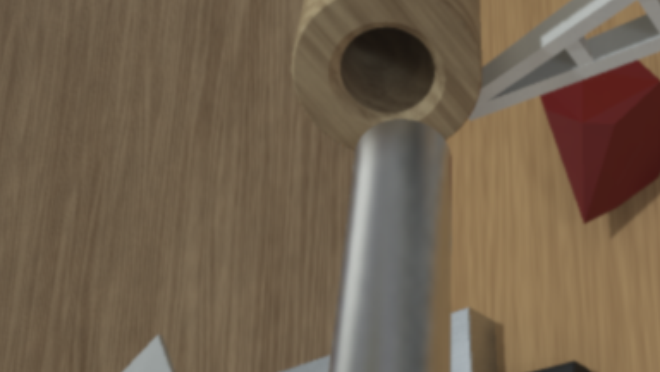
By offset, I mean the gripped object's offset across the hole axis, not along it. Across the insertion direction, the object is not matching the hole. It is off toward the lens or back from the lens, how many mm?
Back from the lens, 5 mm.
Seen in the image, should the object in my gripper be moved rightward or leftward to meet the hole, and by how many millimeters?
Leftward, 4 mm
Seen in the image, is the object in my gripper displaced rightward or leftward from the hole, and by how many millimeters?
Rightward, 4 mm
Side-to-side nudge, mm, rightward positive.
-4 mm
